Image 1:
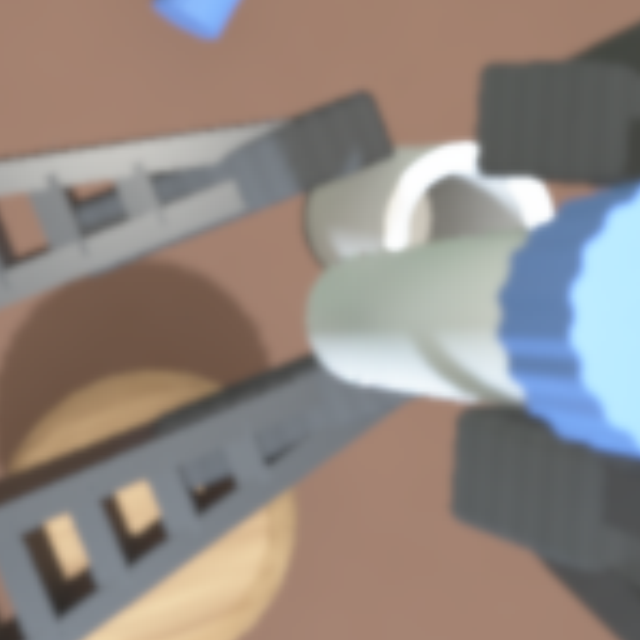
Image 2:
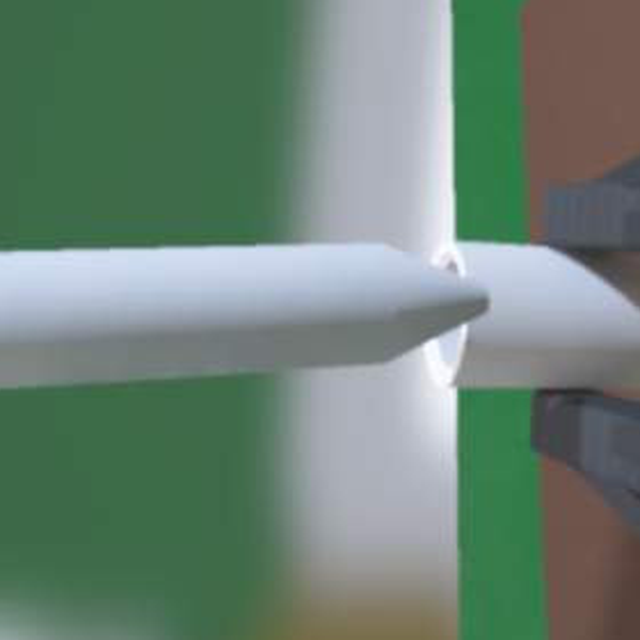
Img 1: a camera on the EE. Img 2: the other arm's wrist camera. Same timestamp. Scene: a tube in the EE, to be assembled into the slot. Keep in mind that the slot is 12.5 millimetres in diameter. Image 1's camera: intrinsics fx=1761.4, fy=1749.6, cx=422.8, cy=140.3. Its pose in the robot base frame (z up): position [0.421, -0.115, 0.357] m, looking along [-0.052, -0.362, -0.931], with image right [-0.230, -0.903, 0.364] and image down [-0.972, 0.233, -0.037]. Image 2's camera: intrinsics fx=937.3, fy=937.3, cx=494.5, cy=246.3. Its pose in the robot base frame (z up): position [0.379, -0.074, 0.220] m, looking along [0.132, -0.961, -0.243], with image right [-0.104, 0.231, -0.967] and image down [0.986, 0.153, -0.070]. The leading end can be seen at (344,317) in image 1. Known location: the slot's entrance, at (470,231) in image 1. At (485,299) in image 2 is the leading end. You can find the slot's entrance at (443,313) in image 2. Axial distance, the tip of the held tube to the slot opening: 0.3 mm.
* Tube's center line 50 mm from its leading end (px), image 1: (508,317)
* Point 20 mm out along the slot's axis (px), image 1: (537,241)
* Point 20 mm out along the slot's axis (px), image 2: (267,307)
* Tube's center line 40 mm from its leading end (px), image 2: (51,318)
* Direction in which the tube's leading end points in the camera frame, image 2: [0.95, -0.02, 0.31]
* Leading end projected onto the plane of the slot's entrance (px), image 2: (487,299)
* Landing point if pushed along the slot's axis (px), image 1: (343,316)

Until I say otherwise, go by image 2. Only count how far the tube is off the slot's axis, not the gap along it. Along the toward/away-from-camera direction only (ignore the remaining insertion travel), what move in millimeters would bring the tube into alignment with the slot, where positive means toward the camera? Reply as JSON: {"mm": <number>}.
{"mm": -14.8}

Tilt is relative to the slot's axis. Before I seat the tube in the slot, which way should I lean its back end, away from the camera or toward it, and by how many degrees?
Toward the camera, by 2 degrees.

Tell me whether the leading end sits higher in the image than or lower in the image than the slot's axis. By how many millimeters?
Higher, 1.7 mm

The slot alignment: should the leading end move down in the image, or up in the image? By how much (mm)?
Down, 1.7 mm

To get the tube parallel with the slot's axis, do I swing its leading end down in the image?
Yes

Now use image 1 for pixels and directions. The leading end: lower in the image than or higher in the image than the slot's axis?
Lower

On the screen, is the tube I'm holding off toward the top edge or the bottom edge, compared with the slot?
bottom
